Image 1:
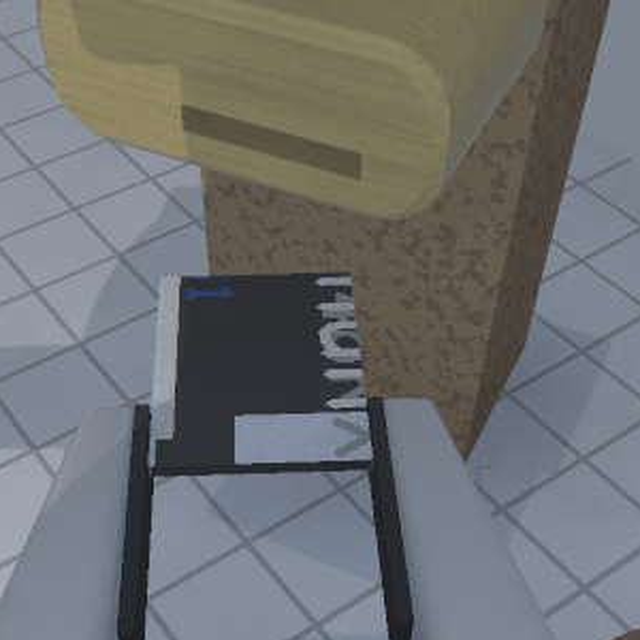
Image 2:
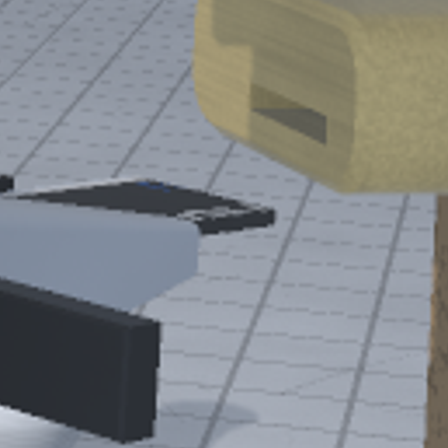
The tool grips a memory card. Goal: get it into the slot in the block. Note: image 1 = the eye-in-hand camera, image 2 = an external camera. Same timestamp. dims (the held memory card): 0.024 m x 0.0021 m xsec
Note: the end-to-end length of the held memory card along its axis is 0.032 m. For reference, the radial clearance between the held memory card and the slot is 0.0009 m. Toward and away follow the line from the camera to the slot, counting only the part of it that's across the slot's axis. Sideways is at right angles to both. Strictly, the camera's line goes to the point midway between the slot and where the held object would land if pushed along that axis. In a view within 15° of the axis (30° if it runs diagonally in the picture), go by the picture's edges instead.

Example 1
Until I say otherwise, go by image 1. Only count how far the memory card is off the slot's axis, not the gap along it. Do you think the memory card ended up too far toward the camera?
No
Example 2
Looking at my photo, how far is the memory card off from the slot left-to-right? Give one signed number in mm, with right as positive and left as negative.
+9.7 mm
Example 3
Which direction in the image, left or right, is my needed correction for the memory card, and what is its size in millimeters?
Left, 9.7 mm
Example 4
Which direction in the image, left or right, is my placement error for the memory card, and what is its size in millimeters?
Right, 9.7 mm
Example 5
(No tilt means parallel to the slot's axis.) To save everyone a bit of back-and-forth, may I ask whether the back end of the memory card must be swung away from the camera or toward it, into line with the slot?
Away
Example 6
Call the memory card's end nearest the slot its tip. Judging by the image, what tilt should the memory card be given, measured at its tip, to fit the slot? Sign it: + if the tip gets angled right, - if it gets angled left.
23°
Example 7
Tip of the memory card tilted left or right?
Left
